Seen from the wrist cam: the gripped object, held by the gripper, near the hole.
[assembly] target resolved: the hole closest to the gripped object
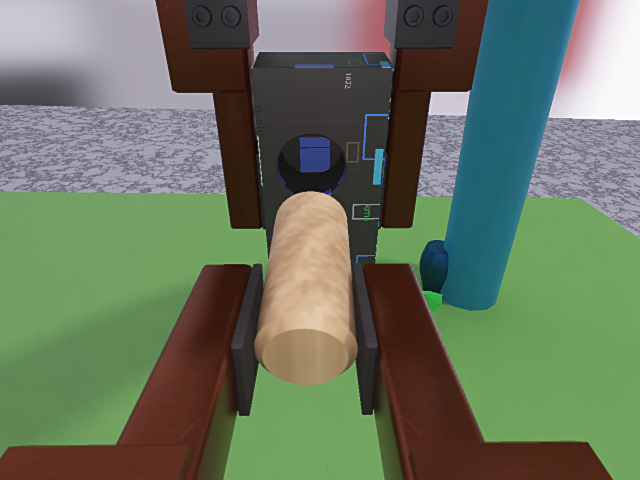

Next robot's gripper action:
Move the gripped object 9.0 mm nearer to the camera. Then push it straight in.
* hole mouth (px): x=311, y=168
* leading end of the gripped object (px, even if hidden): x=311, y=219
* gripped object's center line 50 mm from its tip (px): x=305, y=349
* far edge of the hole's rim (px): x=310, y=198
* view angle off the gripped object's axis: 32 deg
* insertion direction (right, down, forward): [-0.01, -0.57, 0.82]
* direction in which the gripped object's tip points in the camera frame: [0.01, -0.58, 0.82]
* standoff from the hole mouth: 16.3 mm
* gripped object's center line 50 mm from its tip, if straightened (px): x=309, y=348
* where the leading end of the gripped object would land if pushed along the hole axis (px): x=311, y=193
